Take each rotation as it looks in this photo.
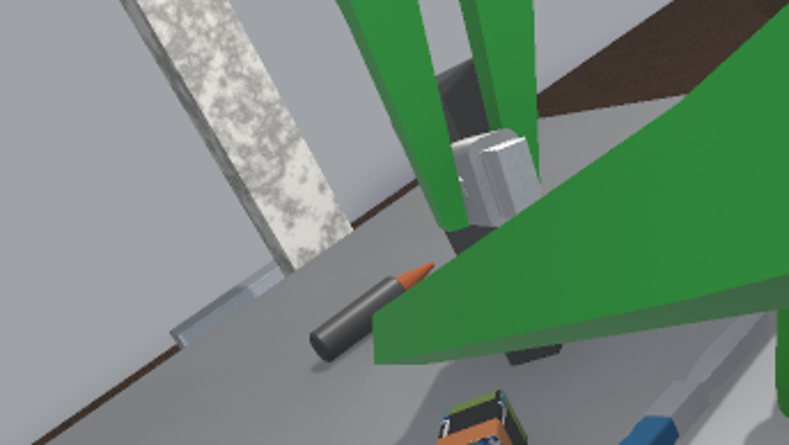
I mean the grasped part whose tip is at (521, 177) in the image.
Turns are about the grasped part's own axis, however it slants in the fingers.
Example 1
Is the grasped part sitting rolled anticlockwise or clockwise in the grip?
anticlockwise
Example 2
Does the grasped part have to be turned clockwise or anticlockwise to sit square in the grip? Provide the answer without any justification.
clockwise
